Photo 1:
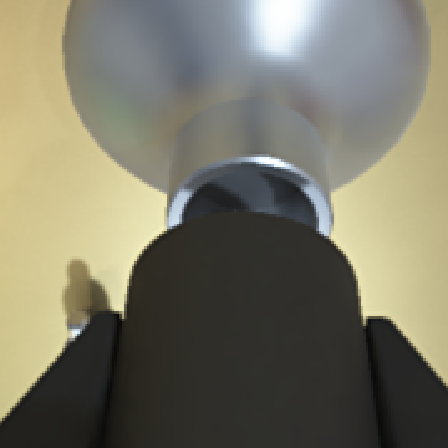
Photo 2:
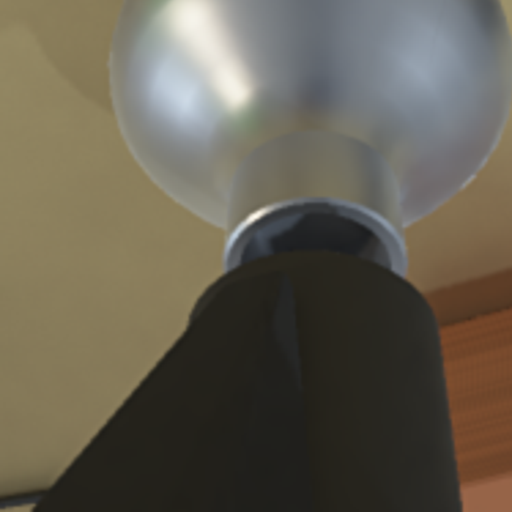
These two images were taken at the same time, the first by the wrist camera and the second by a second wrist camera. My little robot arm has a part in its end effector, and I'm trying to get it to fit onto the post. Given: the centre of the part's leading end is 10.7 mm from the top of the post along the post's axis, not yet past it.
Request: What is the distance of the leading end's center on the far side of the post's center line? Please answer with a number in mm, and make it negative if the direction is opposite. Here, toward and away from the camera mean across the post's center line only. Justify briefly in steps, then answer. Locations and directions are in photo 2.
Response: Photo 2: leading end at [312, 341], post at [315, 269]
Photo 1: leading end at [243, 293], post at [249, 224]
Let g be the gap along the axis, d the offset away from photo 2's camera, and s the offset to the right in photo 2
s ≈ -0.5 mm
In photo 2 it looks 7.5 mm out along the axis: 0.76 g + 0.65 d = 7.5
In photo 1 it looks -0.9 mm across the axis (right is positive): 0.93 d + 0.37 s = -0.9
Solving: g = 10.5 mm, d = -0.8 mm
Answer: -0.8

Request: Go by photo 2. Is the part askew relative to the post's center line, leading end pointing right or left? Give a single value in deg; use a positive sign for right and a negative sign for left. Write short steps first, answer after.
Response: Leading end at [312, 341]
10 mm back along its center line: [311, 426]
If it were straight, that would be at [313, 426]
The difference has a component of 2.1 px left
At about 9.5 px/mm, that's 2.1 / 9.5 = 0.2 mm
Its back end leans asin(0.2 / 10) = 1° that way, so its leading end points right
Answer: 1

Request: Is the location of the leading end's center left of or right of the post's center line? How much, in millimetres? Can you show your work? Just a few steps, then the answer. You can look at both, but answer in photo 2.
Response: Leading end at [312, 341], post at [315, 269]
Gap along the axis ≈ 10.7 mm
Pushed straight on, it lands at [311, 264]
Its miss has a component of 3.6 px left
Scale that way ≈ 7.94 px/mm
Offset = 3.6 / 7.94 = 0.5 mm
Answer: Left, 0.5 mm
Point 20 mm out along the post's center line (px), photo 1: [251, 363]
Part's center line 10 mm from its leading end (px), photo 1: [242, 370]
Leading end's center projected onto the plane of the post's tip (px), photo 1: [242, 225]

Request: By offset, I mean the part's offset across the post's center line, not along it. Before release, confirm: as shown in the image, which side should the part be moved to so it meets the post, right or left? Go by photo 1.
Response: Right

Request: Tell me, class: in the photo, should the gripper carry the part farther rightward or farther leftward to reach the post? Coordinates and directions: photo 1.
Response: It should carry it farther rightward.
